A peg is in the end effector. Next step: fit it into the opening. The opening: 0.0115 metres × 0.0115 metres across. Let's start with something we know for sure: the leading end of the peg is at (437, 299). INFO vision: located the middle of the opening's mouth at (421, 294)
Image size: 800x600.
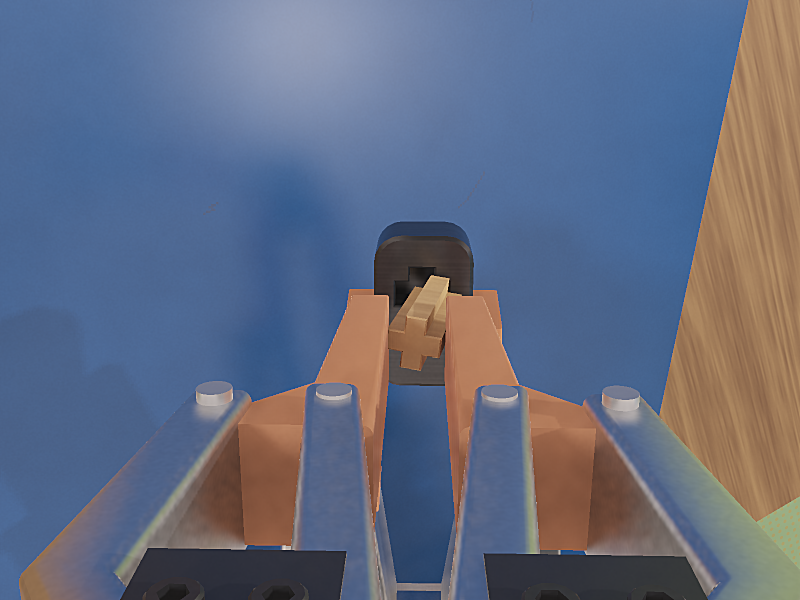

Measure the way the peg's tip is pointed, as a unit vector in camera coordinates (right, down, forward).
[0.19, -0.28, 0.94]
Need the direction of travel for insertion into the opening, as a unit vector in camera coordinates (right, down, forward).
[0.02, -0.29, 0.96]
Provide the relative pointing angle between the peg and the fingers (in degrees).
10
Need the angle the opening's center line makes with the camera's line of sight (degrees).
16
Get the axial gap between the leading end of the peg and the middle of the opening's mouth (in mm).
1.5
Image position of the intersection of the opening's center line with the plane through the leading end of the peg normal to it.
(421, 296)
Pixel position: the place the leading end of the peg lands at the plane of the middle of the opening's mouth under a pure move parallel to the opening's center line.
(437, 297)
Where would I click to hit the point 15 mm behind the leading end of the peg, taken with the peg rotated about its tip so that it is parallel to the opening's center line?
(438, 321)
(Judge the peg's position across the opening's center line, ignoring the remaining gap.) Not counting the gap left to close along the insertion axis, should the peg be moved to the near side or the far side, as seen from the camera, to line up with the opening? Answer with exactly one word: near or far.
near
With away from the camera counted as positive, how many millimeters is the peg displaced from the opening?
0.8 mm
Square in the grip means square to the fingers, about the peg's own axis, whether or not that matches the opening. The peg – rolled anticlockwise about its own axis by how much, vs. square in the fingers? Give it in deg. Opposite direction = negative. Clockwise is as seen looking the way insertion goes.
-7
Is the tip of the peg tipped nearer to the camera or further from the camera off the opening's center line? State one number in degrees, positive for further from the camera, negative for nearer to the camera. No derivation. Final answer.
1
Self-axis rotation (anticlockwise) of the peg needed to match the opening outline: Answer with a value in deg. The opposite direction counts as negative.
7
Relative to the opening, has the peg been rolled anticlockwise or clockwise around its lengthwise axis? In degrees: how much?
7° clockwise
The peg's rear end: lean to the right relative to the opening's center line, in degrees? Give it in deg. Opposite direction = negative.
-10
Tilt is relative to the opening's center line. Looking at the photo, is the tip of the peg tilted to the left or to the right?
To the right.
